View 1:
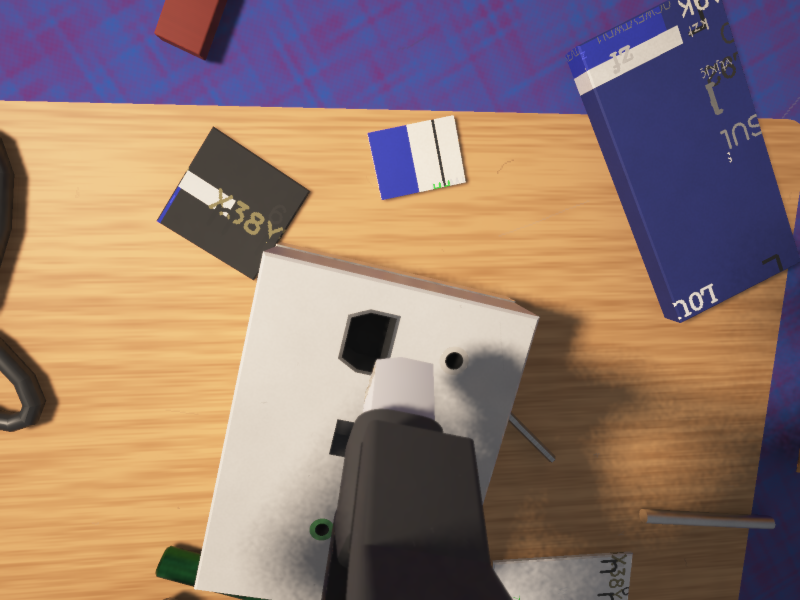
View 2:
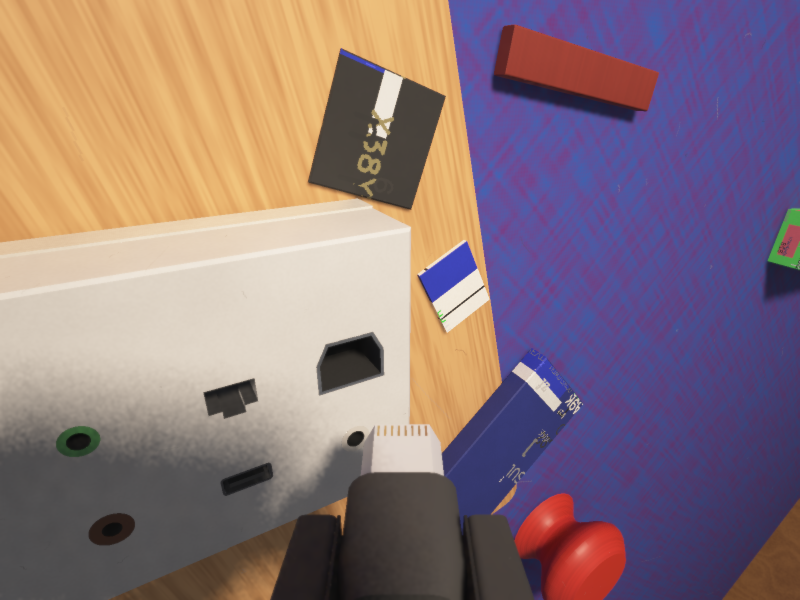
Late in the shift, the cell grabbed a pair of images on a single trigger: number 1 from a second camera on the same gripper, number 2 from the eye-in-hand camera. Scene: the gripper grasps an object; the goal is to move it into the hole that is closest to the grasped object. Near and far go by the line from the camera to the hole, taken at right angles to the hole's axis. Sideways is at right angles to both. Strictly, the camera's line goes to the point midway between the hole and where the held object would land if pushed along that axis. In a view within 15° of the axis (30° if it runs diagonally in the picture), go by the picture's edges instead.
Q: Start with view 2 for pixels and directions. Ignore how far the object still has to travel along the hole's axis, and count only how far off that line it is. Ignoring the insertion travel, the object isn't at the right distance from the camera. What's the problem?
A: It's too far from the camera.
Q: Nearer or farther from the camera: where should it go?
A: nearer
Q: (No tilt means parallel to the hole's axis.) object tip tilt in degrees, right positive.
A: 25
